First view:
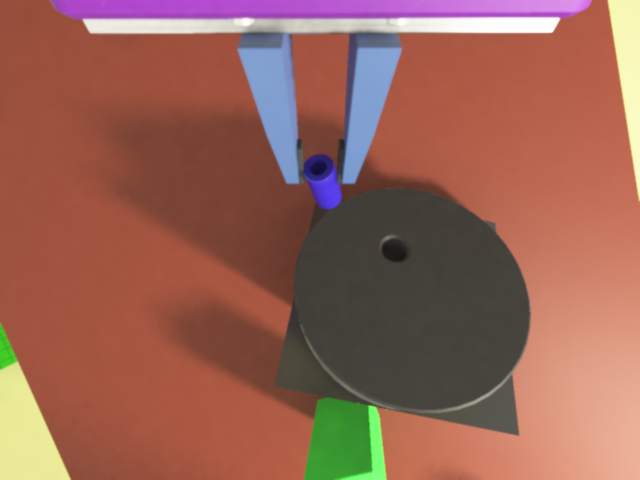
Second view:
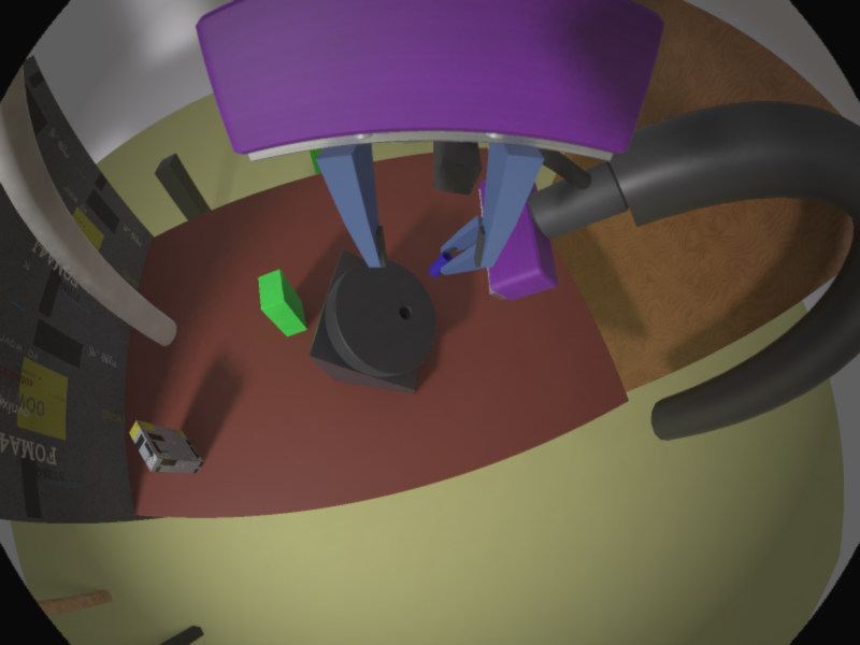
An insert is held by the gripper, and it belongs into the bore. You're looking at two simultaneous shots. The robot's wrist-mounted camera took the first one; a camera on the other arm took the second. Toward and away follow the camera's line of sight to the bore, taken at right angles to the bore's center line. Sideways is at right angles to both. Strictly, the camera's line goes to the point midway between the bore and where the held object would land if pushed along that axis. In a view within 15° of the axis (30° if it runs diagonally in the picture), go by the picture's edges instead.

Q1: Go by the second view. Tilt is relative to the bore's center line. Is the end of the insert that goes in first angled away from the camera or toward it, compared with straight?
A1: away
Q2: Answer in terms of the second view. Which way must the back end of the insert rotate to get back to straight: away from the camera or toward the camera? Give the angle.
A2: Away from the camera, 3°
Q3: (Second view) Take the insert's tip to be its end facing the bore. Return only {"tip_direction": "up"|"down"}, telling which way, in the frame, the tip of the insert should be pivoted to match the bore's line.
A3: {"tip_direction": "up"}
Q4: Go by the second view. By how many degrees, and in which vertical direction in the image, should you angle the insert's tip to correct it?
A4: 14° up
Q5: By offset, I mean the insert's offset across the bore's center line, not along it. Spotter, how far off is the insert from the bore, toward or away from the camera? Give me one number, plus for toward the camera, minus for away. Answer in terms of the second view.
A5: -31 mm
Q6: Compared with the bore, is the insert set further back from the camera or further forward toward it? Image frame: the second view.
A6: Further back
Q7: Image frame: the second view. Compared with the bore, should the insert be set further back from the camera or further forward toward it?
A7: Further forward
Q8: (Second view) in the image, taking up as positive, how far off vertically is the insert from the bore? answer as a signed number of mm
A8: +24 mm
